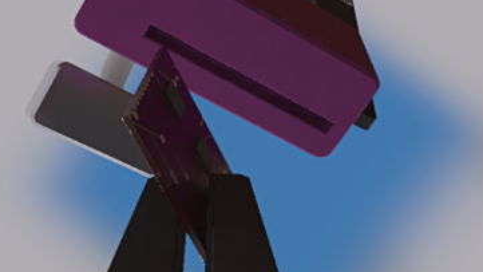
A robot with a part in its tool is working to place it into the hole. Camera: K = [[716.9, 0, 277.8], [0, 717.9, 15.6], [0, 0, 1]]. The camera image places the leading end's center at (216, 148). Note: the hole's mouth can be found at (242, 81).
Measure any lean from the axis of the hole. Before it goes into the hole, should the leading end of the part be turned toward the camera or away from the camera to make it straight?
toward
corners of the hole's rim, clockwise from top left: (150, 24), (334, 123), (327, 134), (143, 35)
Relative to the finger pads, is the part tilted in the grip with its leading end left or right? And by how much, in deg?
right, 5°
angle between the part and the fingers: 12°
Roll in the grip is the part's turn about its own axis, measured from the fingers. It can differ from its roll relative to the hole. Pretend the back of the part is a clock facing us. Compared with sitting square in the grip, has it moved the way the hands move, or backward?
It has moved backward, 26°.
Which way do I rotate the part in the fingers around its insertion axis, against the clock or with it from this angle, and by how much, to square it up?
With the clock, 26°
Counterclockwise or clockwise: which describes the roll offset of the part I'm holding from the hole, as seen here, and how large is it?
Clockwise, 33°.
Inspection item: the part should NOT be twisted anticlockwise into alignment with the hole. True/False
False
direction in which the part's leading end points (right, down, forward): [0.03, -0.31, 0.95]
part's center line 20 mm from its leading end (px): (205, 196)
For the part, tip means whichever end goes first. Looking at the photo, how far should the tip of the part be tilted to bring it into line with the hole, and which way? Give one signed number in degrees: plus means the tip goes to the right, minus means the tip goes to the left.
-5°
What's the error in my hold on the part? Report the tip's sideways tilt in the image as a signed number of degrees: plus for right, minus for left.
5°
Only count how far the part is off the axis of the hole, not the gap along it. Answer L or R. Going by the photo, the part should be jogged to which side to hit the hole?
R
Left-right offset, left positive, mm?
6.3 mm
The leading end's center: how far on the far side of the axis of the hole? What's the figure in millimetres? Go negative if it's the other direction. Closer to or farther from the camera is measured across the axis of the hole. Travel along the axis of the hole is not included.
3.7
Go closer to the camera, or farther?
Closer.
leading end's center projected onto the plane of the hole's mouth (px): (218, 93)
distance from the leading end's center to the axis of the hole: 7.3 mm
